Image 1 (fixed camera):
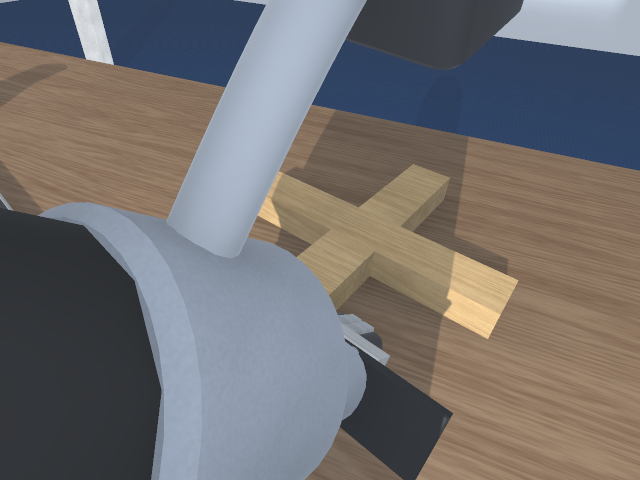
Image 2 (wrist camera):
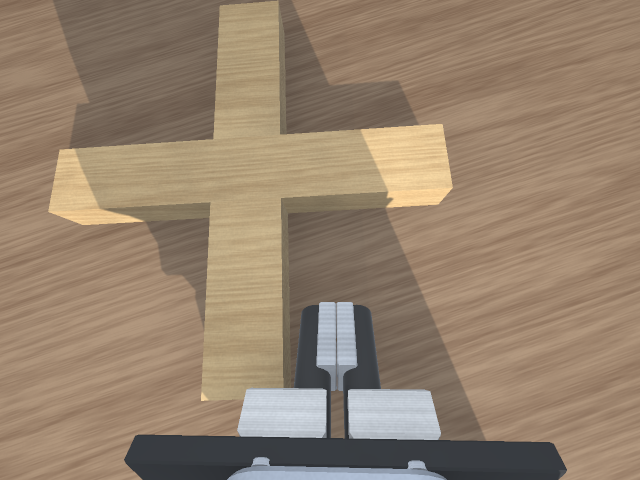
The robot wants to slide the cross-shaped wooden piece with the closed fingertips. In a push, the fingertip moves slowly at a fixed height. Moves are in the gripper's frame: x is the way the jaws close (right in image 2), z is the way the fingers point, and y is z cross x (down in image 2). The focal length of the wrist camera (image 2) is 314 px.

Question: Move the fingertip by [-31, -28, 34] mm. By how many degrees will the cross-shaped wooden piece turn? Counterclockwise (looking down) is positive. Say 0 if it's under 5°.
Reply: -16

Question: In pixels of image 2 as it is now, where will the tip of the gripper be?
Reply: [258, 205]

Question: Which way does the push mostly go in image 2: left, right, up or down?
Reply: up

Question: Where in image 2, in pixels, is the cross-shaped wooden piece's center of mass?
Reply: [251, 177]
